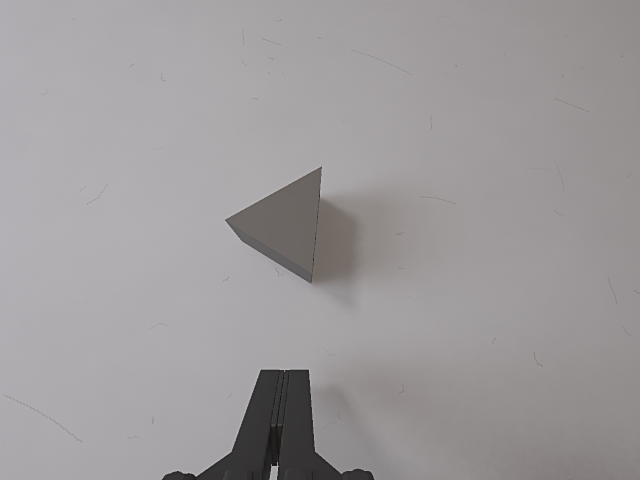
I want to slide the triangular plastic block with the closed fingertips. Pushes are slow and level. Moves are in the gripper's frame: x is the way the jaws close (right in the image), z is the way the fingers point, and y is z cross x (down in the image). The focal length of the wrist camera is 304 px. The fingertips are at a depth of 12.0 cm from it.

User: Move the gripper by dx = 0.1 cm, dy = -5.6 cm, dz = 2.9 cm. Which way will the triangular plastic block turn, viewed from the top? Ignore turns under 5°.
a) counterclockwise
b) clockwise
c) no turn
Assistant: a

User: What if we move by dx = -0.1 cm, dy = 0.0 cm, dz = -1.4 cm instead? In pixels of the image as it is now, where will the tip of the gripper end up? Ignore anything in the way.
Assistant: [277, 413]

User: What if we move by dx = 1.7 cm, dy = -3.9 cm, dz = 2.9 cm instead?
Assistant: [325, 270]

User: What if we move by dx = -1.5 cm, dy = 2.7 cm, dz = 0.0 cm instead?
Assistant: [248, 445]
